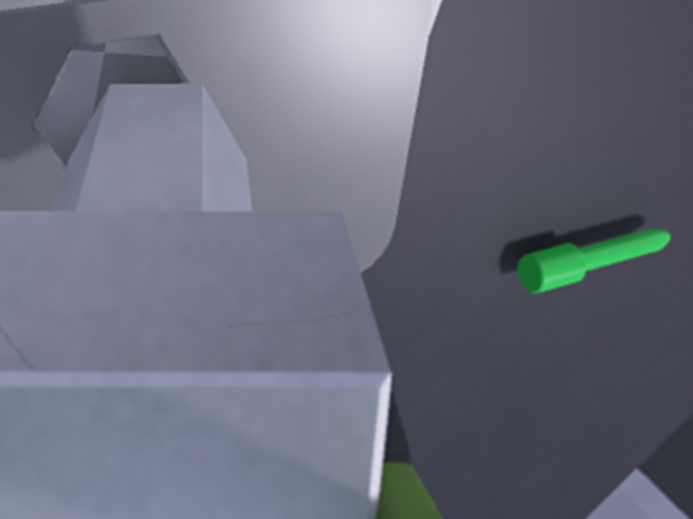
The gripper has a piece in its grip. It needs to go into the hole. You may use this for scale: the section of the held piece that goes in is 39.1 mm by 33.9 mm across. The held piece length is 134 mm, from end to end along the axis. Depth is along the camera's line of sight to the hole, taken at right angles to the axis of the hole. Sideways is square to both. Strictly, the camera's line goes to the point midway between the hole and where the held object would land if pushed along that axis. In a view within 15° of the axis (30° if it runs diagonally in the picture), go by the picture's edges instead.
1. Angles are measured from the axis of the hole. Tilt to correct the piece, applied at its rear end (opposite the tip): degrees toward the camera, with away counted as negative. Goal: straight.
-21°
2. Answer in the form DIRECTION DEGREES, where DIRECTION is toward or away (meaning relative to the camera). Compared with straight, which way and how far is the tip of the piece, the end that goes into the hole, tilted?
away 21
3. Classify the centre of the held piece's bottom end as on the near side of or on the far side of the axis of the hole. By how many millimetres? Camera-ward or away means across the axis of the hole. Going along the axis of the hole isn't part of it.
0.6 mm to the far side
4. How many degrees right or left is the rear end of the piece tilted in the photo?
14° left.
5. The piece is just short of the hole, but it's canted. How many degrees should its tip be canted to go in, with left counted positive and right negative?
+14°
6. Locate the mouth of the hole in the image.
(117, 113)
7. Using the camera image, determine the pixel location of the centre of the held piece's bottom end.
(157, 159)
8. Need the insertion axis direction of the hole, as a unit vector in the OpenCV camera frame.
[-0.38, -0.58, 0.72]
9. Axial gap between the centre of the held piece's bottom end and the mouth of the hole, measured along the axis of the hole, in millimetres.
23.7 mm
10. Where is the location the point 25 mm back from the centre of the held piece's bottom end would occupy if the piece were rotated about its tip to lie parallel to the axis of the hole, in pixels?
(202, 216)
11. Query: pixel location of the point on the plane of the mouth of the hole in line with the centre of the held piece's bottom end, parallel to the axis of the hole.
(121, 112)
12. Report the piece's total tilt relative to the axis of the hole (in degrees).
25
